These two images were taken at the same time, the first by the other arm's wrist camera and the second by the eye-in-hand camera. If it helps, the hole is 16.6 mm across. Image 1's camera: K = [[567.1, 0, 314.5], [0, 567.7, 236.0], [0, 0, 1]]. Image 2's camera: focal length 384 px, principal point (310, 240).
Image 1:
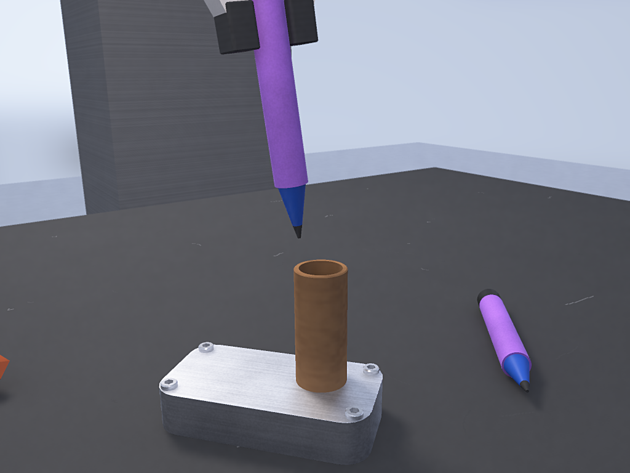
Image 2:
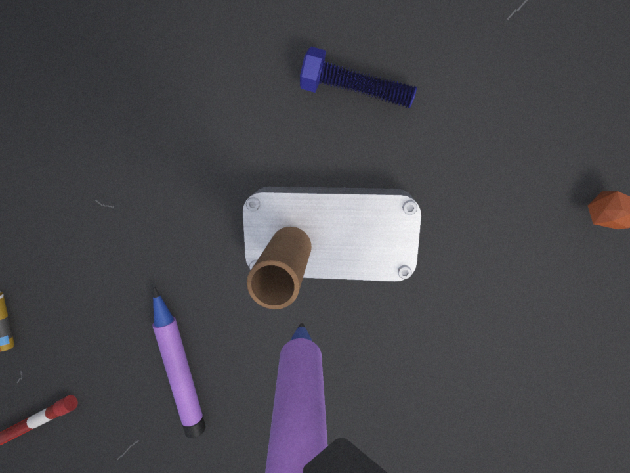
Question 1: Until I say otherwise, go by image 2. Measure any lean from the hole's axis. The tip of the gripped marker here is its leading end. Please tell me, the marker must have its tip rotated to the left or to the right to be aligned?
To the right.
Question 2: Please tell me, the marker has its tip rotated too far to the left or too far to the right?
Too far to the left.
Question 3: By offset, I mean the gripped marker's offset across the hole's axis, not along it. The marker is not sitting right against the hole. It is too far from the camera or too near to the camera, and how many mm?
Too far from the camera, by 7.2 mm.
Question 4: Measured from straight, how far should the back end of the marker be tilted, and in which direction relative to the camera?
5°, away from the camera
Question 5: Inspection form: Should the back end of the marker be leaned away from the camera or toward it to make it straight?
The back end should be leaned 5° away from the camera.
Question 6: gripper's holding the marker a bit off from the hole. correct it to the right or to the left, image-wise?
to the left
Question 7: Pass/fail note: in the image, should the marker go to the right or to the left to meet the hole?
To the left
